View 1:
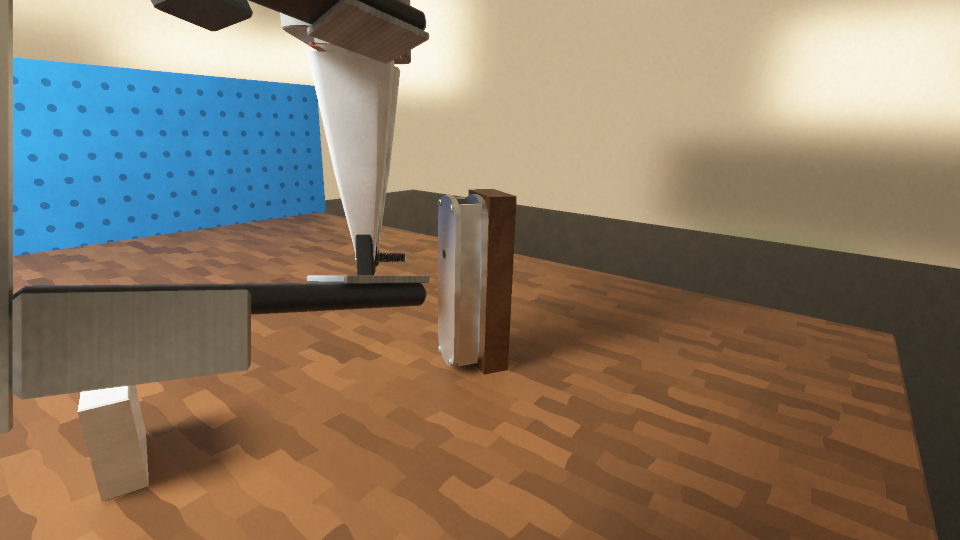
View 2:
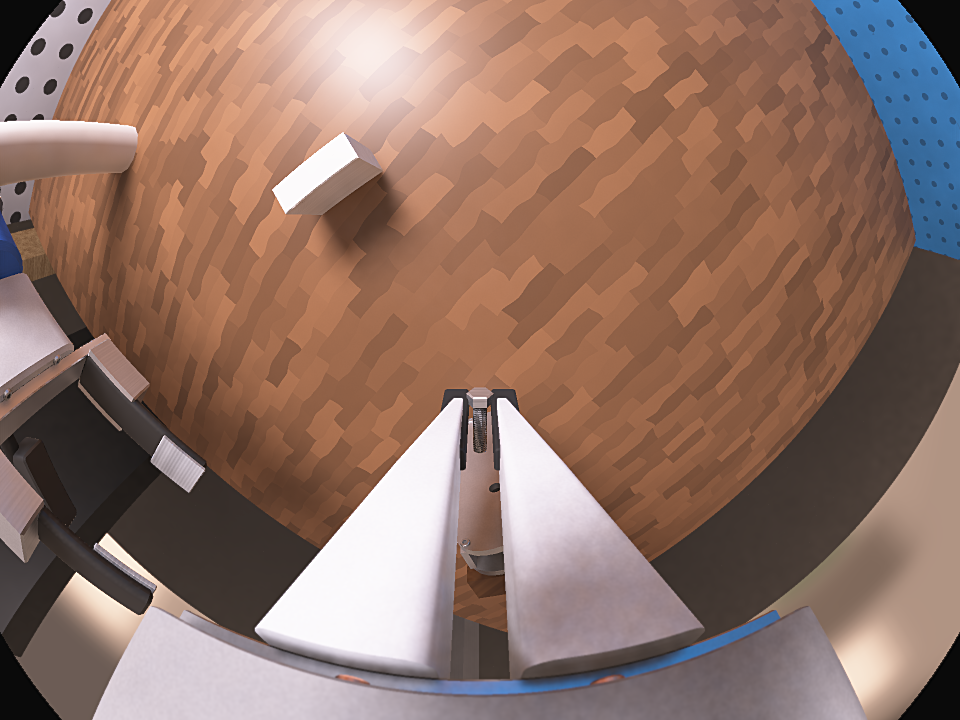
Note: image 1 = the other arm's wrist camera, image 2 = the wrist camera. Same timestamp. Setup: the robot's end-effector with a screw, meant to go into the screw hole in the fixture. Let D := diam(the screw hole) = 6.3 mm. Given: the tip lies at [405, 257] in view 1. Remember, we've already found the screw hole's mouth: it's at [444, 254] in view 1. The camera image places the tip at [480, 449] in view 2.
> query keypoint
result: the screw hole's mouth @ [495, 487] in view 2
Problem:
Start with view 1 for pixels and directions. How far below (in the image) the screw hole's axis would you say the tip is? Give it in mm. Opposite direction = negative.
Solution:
+0.1

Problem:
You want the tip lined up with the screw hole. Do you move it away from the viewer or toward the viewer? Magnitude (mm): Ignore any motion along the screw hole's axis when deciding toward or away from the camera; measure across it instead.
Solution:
Toward, 0.2 mm
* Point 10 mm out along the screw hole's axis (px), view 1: [428, 255]

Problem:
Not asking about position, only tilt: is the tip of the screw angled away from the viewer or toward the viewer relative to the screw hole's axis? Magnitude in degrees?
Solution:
Toward, 17°

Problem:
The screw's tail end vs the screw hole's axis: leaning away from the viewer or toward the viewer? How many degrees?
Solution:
Away, 17°
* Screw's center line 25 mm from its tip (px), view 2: [480, 399]
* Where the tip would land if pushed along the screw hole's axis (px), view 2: [495, 487]
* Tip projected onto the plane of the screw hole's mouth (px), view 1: [444, 254]

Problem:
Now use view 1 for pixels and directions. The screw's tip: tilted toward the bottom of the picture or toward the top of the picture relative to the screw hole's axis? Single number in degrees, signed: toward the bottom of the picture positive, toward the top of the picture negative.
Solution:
+5

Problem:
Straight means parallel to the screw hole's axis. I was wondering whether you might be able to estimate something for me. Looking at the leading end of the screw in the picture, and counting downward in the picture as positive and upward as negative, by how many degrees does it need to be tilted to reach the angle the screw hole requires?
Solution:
-5°
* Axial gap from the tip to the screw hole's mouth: 23.8 mm
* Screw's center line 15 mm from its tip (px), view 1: [379, 257]

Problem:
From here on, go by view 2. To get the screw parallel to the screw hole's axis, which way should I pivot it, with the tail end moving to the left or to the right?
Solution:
Left

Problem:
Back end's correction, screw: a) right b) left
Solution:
b
